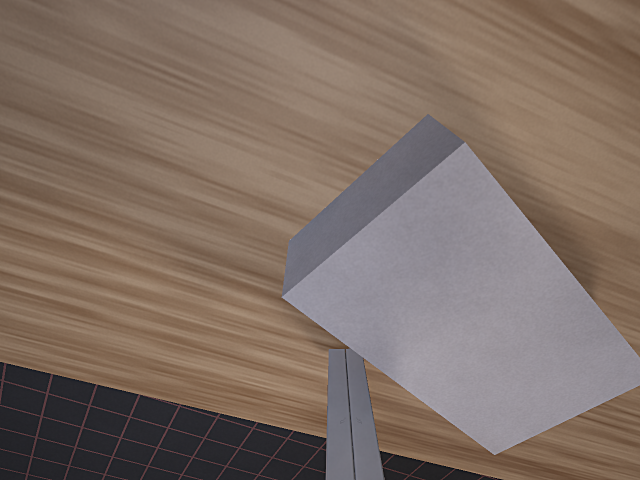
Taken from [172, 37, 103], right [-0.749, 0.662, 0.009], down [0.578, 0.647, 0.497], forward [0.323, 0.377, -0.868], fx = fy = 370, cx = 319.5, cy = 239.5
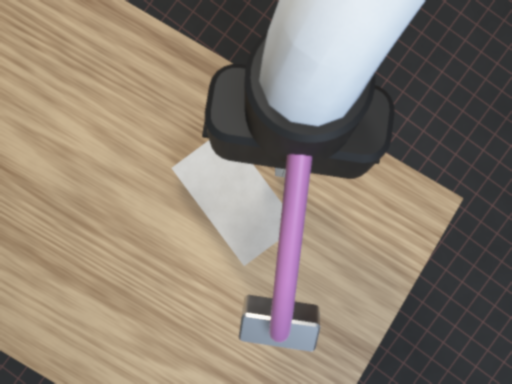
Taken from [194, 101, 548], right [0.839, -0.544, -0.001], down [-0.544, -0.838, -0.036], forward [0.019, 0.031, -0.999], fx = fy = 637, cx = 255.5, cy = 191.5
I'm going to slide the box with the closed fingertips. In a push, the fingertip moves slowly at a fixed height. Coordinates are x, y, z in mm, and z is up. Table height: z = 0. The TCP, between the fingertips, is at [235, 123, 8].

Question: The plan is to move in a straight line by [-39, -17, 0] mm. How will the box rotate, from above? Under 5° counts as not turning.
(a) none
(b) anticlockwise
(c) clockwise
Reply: c

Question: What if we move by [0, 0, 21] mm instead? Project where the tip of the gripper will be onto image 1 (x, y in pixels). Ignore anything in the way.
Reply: [348, 415]

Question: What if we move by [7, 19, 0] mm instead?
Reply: [360, 396]

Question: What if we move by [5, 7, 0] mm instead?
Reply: [344, 379]
